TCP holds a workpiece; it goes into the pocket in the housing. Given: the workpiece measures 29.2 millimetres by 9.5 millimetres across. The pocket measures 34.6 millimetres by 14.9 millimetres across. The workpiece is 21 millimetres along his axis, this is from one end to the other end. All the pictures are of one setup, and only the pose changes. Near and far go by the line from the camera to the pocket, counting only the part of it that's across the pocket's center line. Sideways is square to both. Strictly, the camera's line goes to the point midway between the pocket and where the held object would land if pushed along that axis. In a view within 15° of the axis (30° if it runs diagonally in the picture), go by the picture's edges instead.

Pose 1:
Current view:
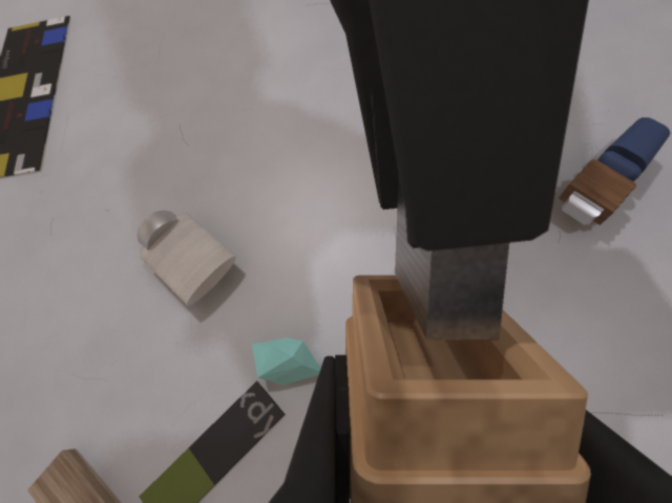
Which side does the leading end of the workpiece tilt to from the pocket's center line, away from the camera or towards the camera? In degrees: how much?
0.0 degrees

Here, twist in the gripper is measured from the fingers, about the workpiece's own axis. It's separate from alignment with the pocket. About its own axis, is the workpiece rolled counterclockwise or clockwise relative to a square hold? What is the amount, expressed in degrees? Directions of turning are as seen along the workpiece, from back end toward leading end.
0.0 degrees

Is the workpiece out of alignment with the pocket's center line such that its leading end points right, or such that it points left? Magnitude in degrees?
0.0 degrees

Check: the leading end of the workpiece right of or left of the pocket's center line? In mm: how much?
0 mm

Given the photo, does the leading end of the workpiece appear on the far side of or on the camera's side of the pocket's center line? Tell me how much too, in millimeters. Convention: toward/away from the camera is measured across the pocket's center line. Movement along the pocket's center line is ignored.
Far side, 1 mm

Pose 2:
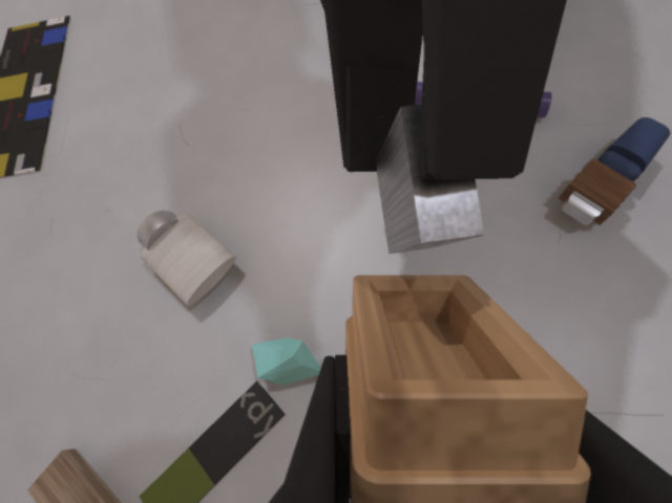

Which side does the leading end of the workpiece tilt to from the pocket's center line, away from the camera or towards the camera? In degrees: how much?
Towards, 14.9 degrees

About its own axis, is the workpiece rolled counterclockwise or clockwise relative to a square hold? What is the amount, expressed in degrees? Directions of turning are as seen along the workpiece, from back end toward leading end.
Clockwise, 13.8 degrees

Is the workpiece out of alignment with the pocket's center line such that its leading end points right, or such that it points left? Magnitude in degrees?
Right, 11.8 degrees

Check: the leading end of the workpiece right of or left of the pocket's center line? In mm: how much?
Left, 2 mm

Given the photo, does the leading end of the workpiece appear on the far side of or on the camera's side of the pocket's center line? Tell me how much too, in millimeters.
Far side, 10 mm

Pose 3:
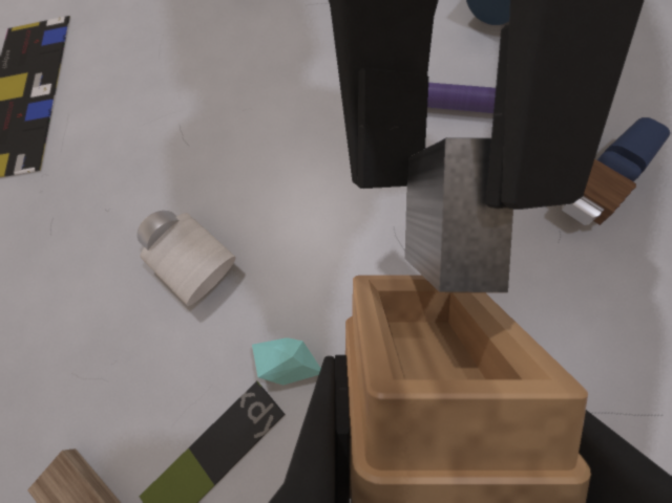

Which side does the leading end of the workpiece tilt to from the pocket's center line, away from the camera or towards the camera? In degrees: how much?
Towards, 5.9 degrees

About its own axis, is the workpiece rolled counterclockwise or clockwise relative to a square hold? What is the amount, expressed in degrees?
Clockwise, 30.1 degrees

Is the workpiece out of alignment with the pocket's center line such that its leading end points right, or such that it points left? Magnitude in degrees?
Right, 1.4 degrees

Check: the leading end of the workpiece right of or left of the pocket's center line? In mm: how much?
Right, 1 mm

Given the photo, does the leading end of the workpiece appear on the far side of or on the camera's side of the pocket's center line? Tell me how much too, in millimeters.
Far side, 6 mm

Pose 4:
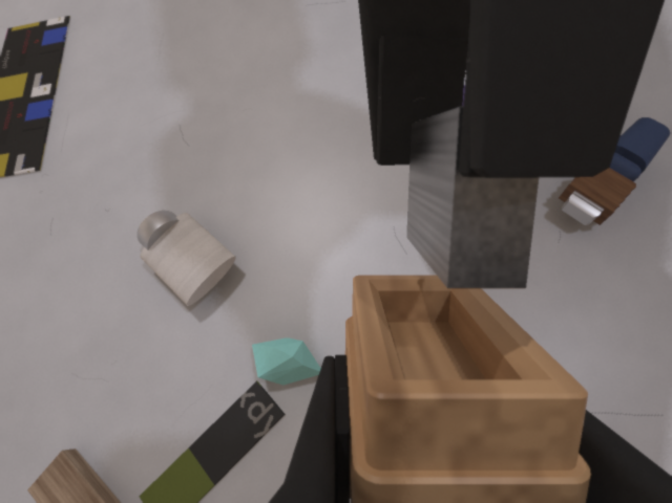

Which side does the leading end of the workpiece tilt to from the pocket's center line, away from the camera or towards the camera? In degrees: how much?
0.0 degrees

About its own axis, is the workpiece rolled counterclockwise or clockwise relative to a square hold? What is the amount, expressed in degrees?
Clockwise, 10.5 degrees

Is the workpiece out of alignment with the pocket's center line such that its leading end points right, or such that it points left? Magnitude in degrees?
Right, 0.2 degrees

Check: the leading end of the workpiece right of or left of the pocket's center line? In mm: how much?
Right, 2 mm

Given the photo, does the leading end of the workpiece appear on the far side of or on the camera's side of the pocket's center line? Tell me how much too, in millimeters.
0 mm

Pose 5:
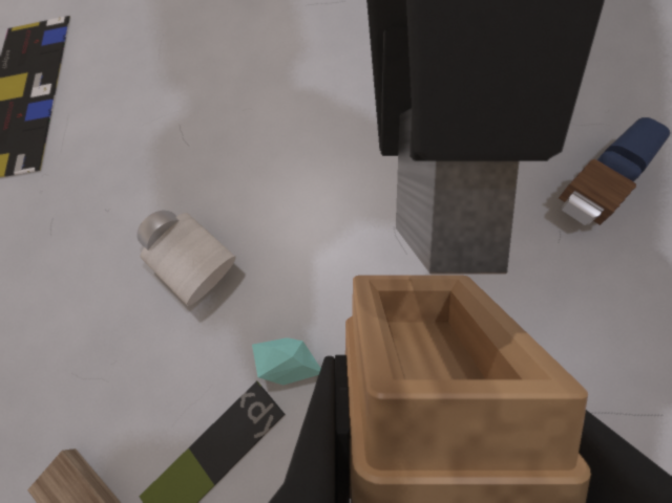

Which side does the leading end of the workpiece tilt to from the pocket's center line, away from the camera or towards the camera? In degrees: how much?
0.0 degrees

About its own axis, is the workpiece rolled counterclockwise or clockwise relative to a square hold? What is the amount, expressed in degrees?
0.0 degrees

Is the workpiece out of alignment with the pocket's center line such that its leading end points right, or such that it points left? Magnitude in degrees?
0.0 degrees

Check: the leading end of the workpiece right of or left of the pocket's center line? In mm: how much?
0 mm

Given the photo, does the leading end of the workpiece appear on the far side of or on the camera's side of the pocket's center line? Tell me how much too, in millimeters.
0 mm

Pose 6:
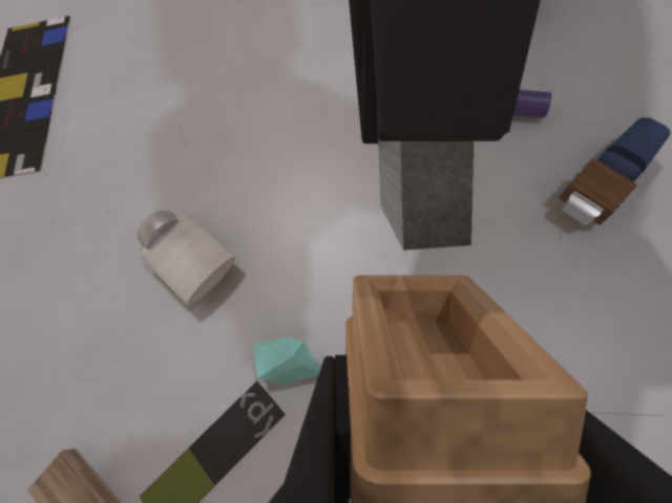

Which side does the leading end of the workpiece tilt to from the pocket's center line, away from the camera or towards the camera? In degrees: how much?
Away, 4.8 degrees

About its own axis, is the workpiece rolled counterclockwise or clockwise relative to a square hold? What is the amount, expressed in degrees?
Clockwise, 0.2 degrees

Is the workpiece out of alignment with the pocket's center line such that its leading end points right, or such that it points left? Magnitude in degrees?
Right, 3.4 degrees

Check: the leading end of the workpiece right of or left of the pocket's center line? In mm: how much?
Left, 4 mm

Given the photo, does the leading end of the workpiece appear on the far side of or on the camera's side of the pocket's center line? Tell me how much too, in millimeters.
Far side, 7 mm

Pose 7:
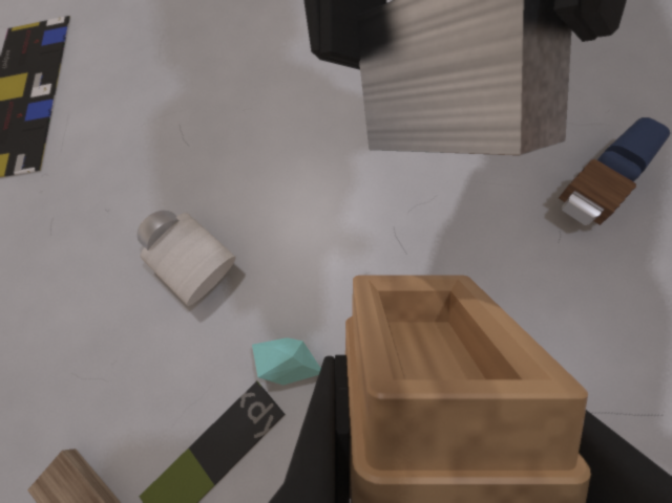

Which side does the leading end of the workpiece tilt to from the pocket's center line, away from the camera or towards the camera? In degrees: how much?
Away, 8.3 degrees

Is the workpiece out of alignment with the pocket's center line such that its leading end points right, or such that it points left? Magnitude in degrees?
Right, 6.0 degrees

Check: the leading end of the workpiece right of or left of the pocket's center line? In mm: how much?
Right, 1 mm

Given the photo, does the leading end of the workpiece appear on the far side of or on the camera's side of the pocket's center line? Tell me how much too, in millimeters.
Far side, 2 mm

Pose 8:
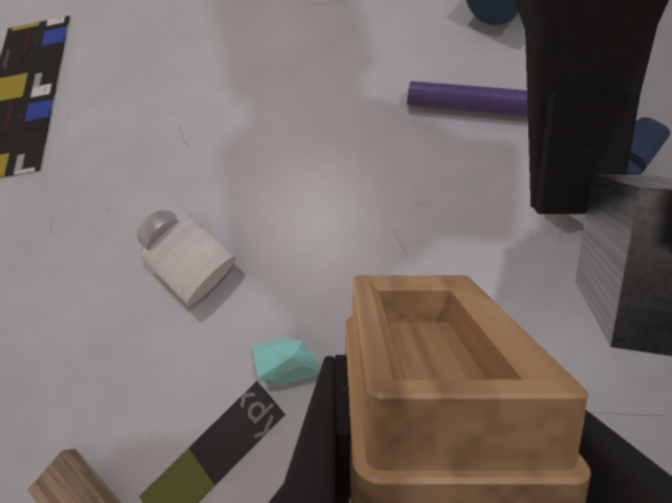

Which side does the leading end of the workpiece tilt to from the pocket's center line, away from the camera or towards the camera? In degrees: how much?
Away, 0.1 degrees

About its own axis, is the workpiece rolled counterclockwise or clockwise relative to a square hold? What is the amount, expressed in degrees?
Clockwise, 22.7 degrees

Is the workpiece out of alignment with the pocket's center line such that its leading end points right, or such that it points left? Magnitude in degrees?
0.0 degrees

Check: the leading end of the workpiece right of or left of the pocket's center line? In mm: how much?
Right, 27 mm
